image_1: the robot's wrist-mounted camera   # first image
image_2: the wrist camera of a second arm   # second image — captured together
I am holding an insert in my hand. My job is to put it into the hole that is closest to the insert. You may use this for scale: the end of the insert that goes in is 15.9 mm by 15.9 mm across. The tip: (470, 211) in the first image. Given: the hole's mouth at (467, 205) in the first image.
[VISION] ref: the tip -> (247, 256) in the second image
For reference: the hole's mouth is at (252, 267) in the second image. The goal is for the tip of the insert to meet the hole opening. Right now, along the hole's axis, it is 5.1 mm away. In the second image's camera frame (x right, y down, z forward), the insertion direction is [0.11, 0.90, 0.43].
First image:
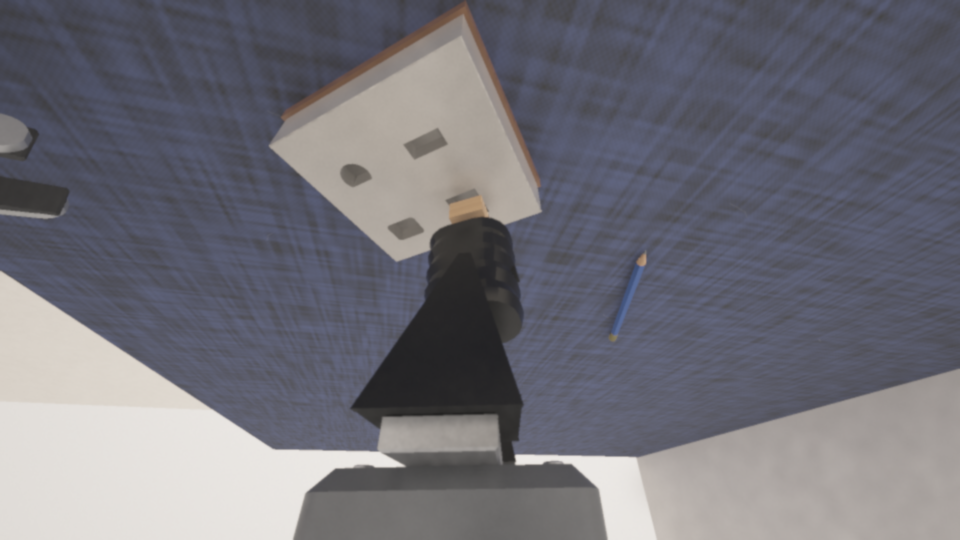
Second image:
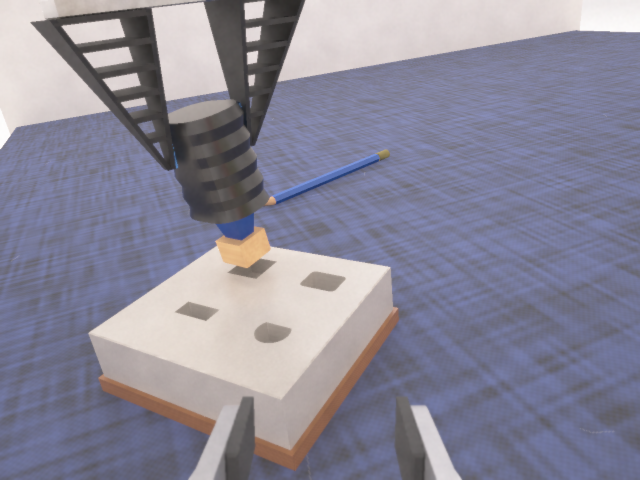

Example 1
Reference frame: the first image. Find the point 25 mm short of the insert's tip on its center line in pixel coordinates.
(471, 245)
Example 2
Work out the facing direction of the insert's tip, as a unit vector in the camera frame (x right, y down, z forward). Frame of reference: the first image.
[-0.05, -0.72, 0.70]
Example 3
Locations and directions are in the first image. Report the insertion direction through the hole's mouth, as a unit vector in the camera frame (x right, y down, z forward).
[-0.02, -0.80, 0.60]
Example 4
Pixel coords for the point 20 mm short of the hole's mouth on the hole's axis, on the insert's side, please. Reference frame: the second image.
(244, 227)
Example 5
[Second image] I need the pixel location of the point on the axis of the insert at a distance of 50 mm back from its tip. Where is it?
(211, 154)
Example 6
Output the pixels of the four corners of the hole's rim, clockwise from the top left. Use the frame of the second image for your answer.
(227, 272), (248, 256), (277, 261), (256, 278)
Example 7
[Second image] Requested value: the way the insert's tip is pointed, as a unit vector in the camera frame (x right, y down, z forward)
[0.23, 0.86, 0.46]
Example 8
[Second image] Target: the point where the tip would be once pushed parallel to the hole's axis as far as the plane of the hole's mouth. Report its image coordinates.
(249, 266)
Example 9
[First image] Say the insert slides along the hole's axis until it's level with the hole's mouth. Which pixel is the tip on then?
(470, 204)
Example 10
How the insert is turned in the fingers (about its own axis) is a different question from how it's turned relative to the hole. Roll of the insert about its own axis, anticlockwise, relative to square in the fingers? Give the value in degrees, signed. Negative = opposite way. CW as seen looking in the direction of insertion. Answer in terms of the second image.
14
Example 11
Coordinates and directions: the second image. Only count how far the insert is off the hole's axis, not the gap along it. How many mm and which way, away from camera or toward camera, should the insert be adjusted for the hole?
1 mm toward the camera.
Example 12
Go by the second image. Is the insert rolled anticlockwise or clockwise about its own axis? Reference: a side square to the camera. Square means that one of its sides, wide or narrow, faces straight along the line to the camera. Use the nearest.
Anticlockwise
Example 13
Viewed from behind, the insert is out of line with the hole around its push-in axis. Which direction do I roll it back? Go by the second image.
Counterclockwise
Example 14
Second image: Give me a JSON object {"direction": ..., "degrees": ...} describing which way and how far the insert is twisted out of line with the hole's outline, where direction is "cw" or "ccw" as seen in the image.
{"direction": "cw", "degrees": 9}
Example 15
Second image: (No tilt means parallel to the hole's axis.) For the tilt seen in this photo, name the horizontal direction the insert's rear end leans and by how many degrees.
Left, 7°
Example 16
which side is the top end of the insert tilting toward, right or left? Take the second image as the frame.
left
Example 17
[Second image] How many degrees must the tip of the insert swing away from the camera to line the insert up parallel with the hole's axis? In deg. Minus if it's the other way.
-1
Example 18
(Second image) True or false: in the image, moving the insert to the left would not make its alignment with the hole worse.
False
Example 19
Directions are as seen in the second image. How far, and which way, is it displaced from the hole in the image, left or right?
1 mm left
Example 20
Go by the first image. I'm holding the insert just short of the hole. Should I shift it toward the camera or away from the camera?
I should shift it away from the camera.
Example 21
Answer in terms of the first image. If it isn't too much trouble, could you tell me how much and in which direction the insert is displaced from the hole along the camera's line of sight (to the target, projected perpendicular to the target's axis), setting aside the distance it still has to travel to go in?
1 mm toward the camera
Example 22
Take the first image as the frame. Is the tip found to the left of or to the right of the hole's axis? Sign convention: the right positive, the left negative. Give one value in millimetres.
2
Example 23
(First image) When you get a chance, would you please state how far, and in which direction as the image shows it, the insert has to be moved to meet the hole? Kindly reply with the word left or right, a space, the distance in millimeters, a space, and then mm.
left 2 mm
